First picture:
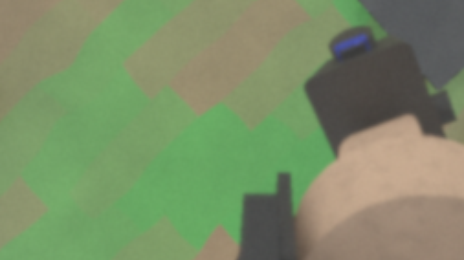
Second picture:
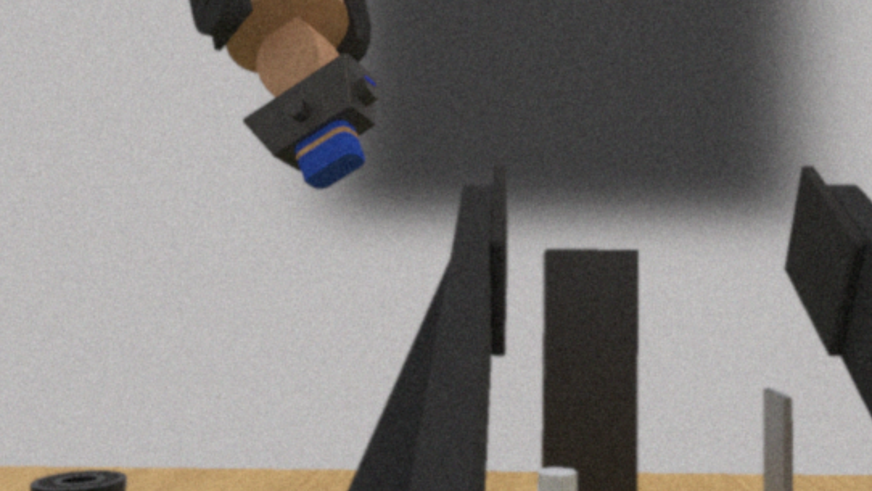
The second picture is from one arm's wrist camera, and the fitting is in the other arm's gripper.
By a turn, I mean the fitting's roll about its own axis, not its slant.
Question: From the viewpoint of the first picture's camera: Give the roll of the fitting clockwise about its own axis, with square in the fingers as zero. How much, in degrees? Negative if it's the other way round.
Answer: -24
